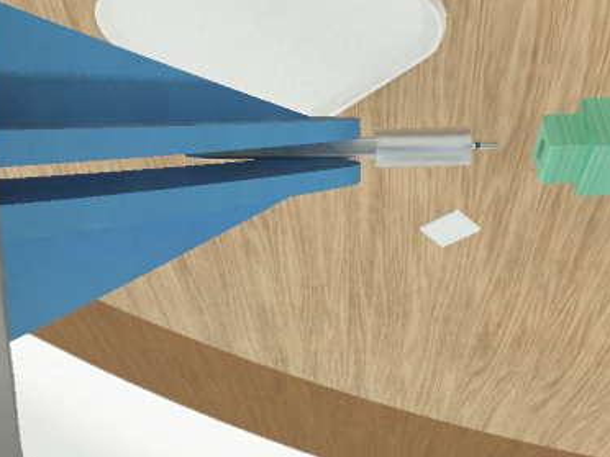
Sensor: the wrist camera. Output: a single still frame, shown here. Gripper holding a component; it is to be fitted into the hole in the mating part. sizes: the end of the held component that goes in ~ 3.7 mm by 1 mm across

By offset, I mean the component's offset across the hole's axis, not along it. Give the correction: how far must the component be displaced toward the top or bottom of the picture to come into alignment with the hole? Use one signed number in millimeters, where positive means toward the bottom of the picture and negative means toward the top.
+0.9 mm
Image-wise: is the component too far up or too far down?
Too far up
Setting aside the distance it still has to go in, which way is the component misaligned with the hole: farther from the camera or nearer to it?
Farther
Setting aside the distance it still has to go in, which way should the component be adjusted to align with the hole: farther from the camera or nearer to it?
Nearer
